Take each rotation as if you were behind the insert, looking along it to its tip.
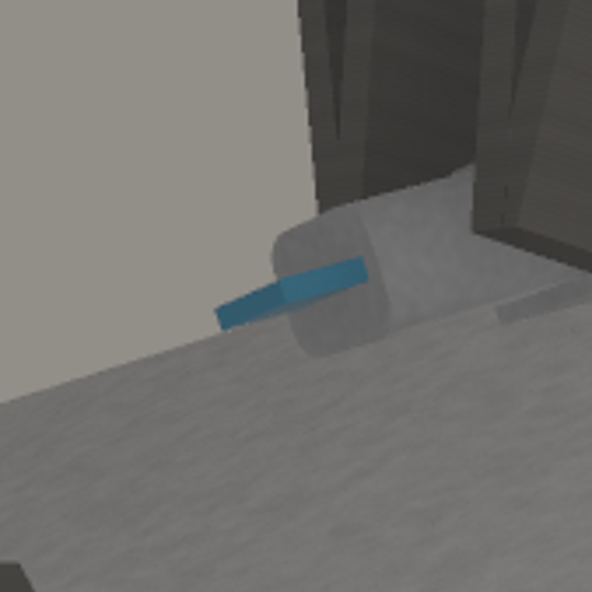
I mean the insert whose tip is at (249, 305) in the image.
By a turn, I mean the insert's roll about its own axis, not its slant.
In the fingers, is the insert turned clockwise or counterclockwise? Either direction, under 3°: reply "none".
clockwise
